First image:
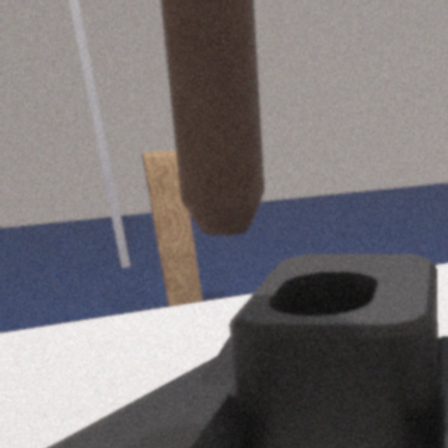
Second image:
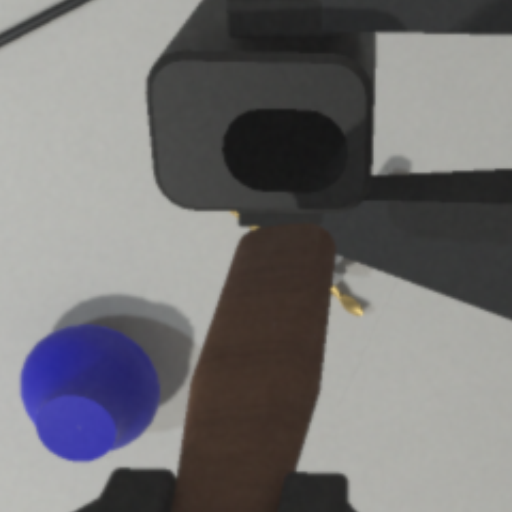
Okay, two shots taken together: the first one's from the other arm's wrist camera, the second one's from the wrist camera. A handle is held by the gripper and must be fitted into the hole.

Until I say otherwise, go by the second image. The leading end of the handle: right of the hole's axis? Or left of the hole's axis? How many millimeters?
3 mm right

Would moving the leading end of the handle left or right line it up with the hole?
left

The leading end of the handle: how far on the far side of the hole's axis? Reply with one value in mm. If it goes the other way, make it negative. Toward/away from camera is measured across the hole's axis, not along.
11

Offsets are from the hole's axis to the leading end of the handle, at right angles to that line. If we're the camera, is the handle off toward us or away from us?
away from us

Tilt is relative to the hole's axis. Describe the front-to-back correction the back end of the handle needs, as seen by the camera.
Leaning away from the camera

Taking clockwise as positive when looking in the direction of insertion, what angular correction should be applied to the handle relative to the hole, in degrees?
8°

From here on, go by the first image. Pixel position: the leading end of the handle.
(227, 227)

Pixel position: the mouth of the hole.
(325, 291)

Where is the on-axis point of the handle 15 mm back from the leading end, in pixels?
(217, 97)

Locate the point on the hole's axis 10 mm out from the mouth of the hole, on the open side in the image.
(320, 212)

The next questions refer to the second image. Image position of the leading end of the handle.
(288, 243)

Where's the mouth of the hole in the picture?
(285, 151)

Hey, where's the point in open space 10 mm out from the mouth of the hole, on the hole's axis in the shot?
(279, 173)

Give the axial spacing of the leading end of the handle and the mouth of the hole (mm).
8

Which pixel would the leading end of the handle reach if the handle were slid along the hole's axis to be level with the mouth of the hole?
(292, 222)

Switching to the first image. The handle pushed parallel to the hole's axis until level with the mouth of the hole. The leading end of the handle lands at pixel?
(235, 293)
